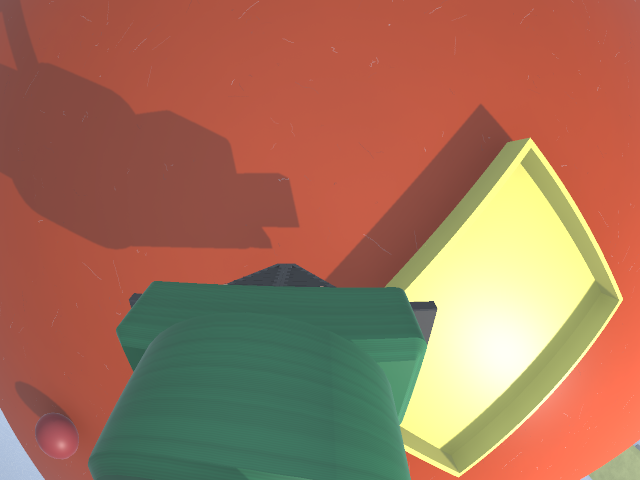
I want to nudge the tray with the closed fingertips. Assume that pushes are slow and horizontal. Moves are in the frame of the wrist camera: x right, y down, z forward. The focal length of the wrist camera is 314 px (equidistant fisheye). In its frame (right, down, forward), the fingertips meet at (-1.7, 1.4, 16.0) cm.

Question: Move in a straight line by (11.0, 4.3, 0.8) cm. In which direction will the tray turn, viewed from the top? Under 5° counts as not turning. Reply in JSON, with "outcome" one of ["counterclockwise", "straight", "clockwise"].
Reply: {"outcome": "straight"}

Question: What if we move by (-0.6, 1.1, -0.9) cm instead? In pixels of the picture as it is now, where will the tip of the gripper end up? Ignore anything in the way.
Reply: (273, 291)

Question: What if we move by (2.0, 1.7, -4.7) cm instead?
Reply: (328, 324)

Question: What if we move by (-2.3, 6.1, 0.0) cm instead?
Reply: (247, 374)
